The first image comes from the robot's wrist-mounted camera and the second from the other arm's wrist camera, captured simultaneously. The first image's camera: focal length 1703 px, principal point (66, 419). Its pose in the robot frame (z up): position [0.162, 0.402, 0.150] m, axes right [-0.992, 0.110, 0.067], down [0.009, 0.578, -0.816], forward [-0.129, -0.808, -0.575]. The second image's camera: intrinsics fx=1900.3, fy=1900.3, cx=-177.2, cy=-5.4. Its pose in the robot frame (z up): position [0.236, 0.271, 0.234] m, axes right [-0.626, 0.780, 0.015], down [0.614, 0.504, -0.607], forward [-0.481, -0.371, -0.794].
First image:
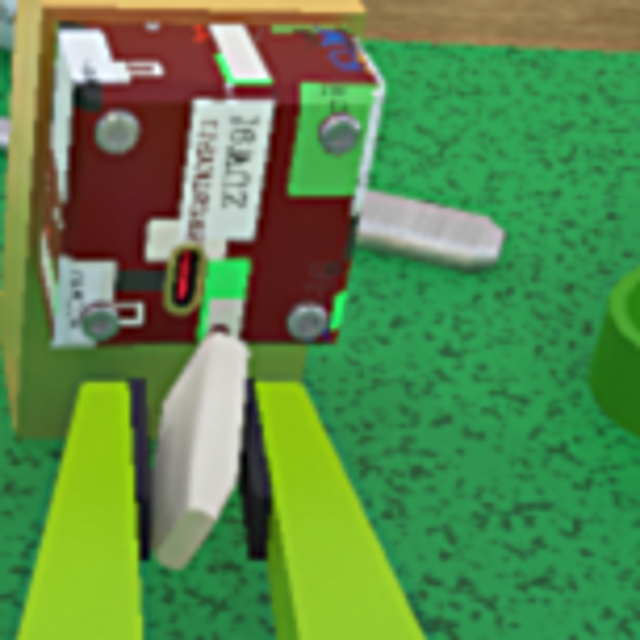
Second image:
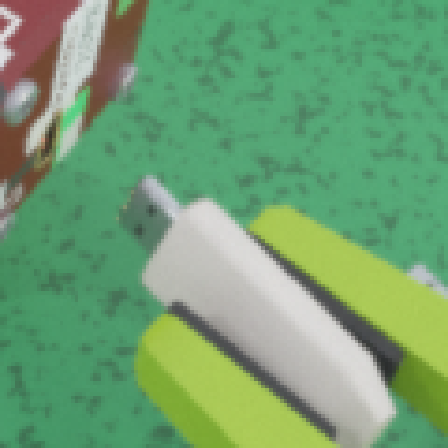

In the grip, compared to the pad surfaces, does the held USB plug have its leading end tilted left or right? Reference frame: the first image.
right
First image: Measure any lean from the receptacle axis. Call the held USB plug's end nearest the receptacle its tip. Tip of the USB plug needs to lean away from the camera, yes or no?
No
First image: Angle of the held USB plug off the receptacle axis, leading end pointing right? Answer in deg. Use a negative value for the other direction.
+13
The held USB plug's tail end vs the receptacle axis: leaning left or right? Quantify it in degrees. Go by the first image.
13 deg left
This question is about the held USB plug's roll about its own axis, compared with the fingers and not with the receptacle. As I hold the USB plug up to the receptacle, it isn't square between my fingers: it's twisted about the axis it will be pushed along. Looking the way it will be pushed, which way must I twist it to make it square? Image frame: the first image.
Counterclockwise
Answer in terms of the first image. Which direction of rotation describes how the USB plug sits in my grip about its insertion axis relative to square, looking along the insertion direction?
Clockwise
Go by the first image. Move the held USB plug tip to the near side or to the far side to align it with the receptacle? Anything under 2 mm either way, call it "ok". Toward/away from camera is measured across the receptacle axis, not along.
near side
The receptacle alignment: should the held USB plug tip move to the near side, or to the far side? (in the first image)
near side
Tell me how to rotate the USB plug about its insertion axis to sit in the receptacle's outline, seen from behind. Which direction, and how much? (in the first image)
Counterclockwise, 22 degrees
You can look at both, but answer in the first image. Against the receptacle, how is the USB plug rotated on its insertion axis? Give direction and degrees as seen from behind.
Clockwise 22°
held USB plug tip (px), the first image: (209, 348)
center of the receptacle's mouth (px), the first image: (185, 278)
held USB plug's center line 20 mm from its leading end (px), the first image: (197, 438)
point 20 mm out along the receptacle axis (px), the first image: (213, 363)
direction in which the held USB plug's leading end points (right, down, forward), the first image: [0.13, -0.56, 0.82]
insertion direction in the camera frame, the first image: [-0.11, -0.58, 0.81]
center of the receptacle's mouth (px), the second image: (49, 140)
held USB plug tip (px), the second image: (133, 198)
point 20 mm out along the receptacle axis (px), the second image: (188, 230)
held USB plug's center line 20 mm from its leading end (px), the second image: (250, 316)
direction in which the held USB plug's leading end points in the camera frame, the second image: [-0.60, -0.63, 0.48]
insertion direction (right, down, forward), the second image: [-0.78, -0.50, 0.37]
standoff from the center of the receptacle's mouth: 11.8 mm
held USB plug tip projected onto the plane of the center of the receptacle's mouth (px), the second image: (52, 146)
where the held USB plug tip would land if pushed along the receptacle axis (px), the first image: (193, 299)
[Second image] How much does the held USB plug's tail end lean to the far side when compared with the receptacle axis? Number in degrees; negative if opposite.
-8
